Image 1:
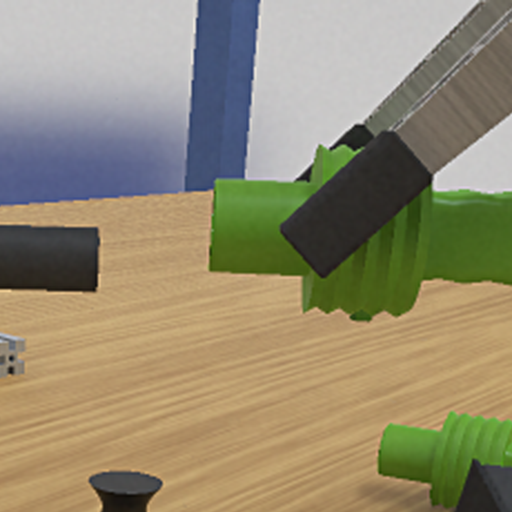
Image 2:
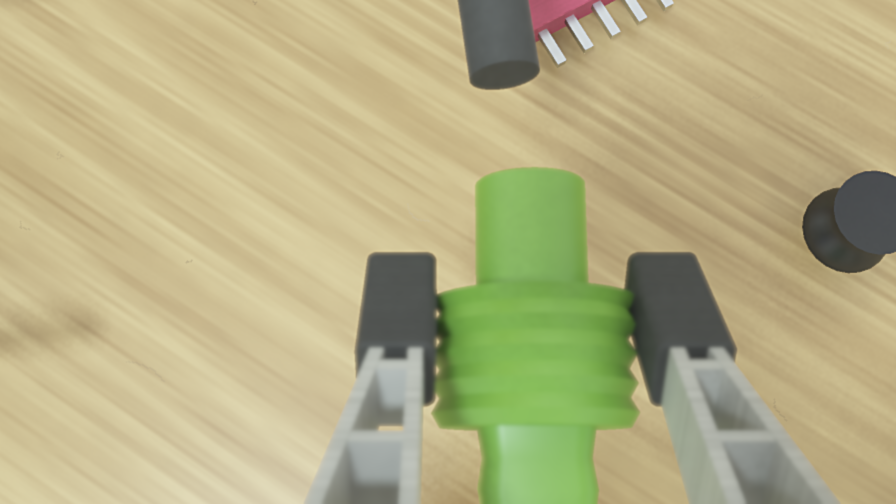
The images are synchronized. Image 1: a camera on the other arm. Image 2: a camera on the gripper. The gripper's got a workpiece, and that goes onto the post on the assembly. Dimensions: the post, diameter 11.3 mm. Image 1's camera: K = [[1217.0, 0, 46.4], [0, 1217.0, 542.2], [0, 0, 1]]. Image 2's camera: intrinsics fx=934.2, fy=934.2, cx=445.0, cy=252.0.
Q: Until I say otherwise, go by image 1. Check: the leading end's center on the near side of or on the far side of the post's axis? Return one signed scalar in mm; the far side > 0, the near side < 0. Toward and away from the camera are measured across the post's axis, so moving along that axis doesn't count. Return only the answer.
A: 0
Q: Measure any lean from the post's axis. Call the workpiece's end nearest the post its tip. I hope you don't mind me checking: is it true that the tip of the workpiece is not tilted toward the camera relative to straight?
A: Yes
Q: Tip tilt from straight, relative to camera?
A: 8° away from the camera.
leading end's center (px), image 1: (211, 225)
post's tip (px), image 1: (97, 260)
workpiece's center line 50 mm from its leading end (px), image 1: (502, 237)
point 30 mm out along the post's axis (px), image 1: (264, 265)
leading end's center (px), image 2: (529, 183)
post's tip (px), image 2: (504, 75)
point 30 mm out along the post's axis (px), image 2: (533, 258)
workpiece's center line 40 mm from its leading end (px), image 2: (535, 461)
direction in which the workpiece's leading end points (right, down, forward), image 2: [0.00, -0.97, 0.22]
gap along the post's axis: 20 mm
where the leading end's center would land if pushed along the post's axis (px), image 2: (509, 57)
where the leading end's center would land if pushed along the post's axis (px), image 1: (99, 222)
